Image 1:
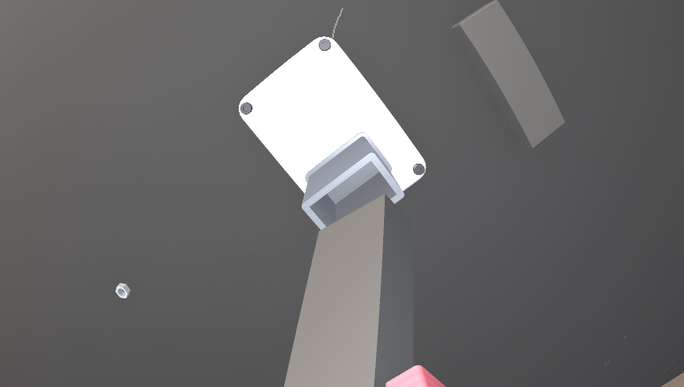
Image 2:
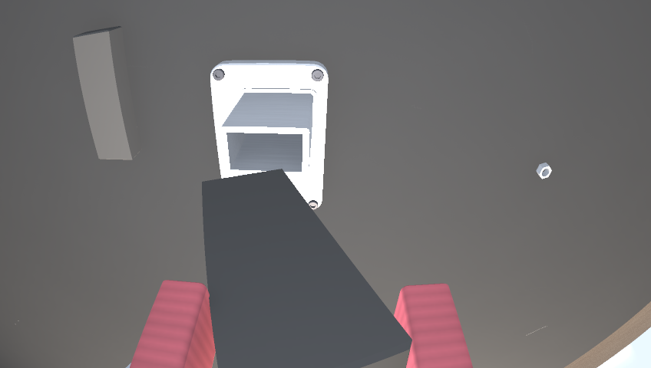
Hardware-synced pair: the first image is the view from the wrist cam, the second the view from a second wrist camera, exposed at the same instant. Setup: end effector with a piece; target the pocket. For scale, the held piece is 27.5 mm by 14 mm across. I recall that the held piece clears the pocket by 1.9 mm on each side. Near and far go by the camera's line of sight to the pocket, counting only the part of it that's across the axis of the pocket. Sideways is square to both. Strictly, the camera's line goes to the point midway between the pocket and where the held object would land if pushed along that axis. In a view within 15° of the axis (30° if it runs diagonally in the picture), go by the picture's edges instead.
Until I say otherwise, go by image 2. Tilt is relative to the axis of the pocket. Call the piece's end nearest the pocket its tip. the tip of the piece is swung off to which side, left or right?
left
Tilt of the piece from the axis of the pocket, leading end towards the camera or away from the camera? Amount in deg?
away, 18 degrees
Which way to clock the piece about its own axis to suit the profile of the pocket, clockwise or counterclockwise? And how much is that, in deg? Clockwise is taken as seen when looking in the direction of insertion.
clockwise, 3 degrees
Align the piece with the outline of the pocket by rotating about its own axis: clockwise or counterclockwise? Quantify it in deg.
clockwise, 3 degrees
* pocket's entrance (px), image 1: (353, 200)
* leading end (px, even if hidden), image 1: (364, 224)
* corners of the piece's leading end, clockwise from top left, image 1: (322, 229), (384, 195), (407, 219), (346, 249)
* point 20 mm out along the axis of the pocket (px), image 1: (356, 218)
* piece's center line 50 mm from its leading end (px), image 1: (347, 369)
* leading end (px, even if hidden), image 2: (244, 193)
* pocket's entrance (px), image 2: (264, 152)
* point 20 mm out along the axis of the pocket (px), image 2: (256, 178)
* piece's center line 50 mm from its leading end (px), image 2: (276, 280)
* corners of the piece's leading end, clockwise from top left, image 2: (204, 182), (279, 170), (282, 202), (210, 215)
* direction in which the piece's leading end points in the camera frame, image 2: [-0.34, -0.35, 0.87]
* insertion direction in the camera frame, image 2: [0.00, -0.55, 0.83]
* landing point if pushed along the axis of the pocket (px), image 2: (258, 152)
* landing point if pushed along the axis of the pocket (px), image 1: (358, 196)
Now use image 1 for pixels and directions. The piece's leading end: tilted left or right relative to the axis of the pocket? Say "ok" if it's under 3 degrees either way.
right
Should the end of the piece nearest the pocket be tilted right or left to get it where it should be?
left
